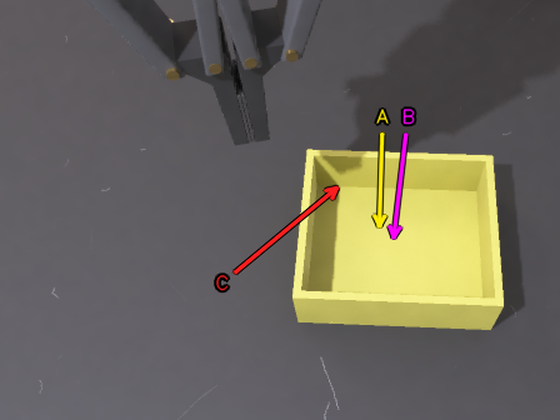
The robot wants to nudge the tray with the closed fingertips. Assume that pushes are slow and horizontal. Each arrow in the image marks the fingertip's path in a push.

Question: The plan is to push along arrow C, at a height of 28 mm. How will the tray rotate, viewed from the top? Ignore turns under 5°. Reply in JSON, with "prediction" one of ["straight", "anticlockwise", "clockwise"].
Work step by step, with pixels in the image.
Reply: The push goes from (235, 272) to (336, 188).
In the image, it goes mostly right.
The center of mass is at (396, 241). Projected to the push's height, it's at (398, 227).
The push's line passes above the center of mass.
Pushing right, above the center of mass, turns it clockwise.
Answer: {"prediction": "clockwise"}
